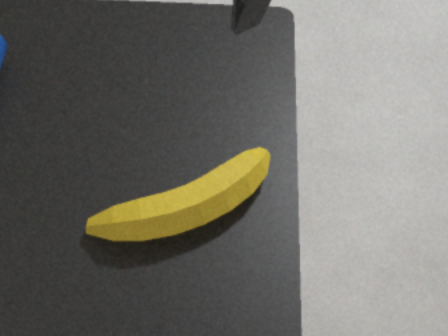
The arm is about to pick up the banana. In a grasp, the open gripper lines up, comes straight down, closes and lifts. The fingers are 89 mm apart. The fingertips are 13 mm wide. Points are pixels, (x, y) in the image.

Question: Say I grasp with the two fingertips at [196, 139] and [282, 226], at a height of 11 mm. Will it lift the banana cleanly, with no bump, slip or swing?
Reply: Yes
